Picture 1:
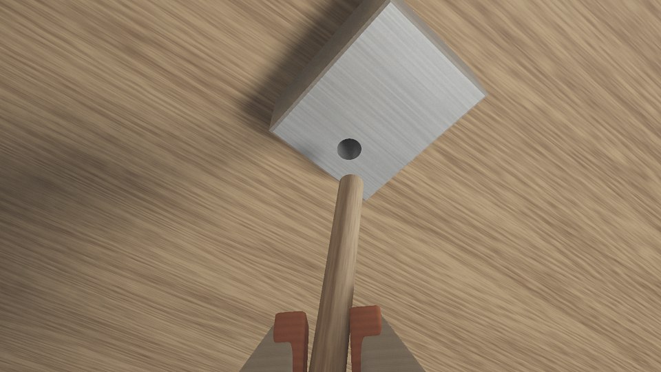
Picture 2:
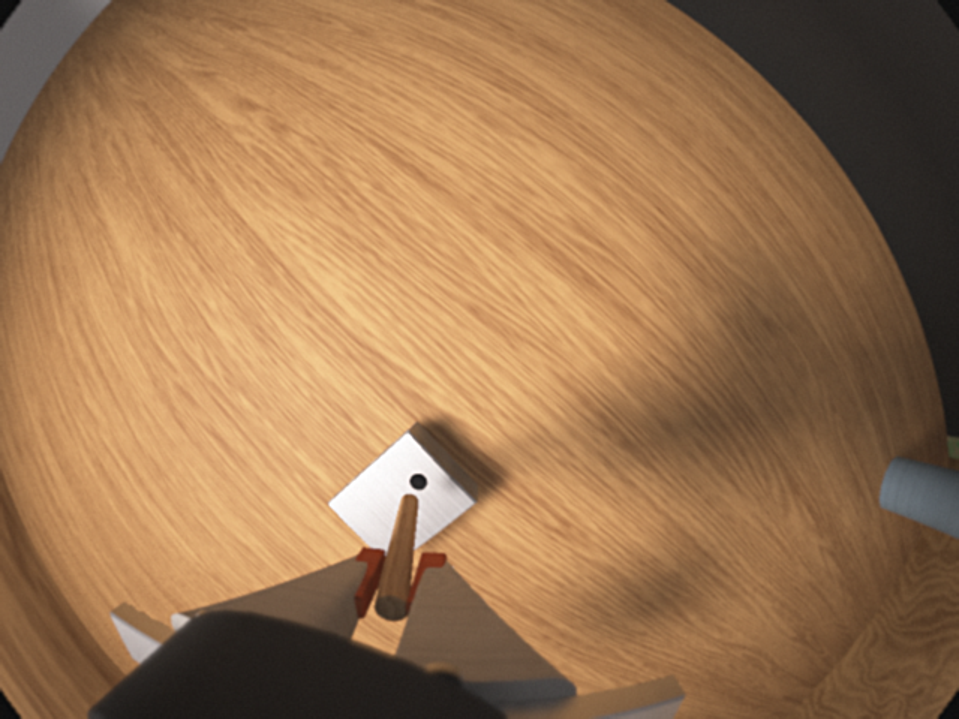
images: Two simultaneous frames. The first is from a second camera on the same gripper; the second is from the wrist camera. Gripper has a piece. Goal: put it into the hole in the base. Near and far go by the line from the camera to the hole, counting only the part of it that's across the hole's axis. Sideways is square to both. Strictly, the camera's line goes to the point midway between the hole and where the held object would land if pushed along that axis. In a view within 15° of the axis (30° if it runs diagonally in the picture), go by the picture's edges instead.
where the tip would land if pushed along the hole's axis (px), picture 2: (418, 483)
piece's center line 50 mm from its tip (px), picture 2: (400, 556)
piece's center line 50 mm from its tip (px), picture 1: (335, 307)
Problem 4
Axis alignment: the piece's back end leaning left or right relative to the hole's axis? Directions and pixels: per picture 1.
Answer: left
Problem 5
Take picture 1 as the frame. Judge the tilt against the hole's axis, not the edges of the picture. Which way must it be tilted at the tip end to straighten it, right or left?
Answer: left
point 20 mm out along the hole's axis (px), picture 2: (411, 496)
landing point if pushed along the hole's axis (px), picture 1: (349, 147)
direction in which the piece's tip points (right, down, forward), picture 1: [0.12, -0.62, 0.78]
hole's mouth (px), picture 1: (349, 149)
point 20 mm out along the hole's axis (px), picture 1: (351, 179)
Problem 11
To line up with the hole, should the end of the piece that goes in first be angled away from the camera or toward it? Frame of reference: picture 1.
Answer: away
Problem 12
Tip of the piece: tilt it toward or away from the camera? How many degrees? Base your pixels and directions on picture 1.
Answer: Away, 3°
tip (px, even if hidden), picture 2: (409, 501)
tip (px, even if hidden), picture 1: (351, 182)
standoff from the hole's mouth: 23.0 mm
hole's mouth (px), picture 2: (418, 481)
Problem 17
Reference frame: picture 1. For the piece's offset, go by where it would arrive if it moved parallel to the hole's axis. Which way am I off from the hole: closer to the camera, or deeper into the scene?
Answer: Closer to the camera.
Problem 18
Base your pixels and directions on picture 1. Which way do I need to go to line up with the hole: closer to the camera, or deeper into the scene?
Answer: Deeper into the scene.
